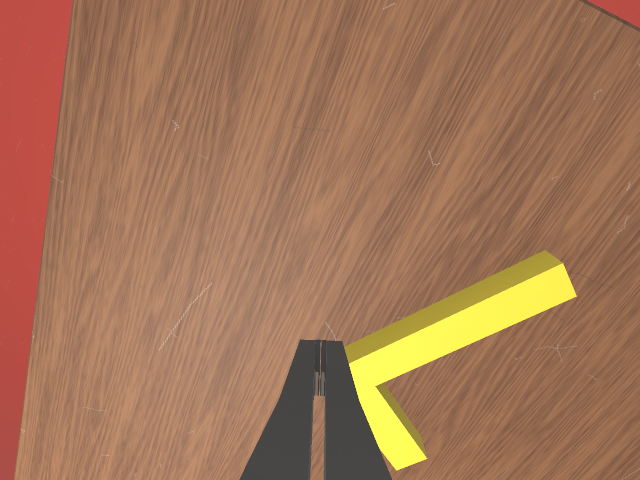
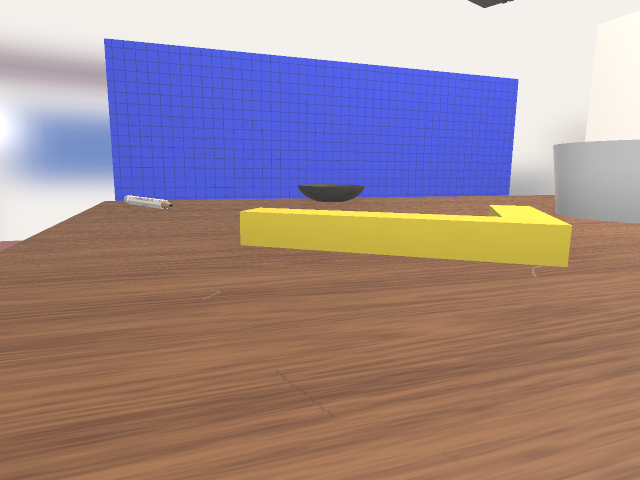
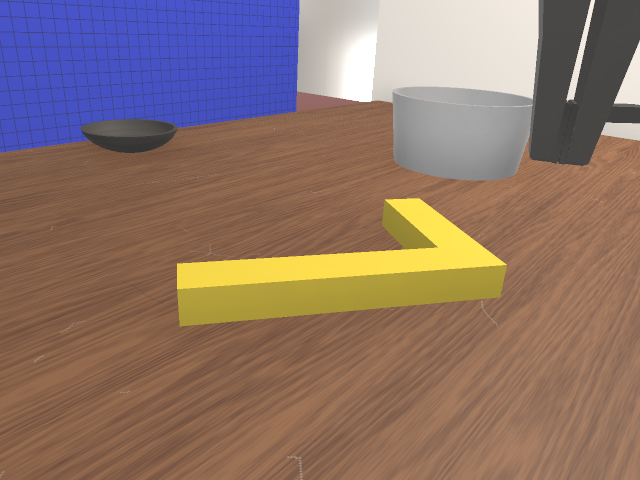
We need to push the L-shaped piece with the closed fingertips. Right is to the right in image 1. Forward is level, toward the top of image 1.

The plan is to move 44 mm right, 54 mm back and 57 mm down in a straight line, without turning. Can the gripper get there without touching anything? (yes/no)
yes
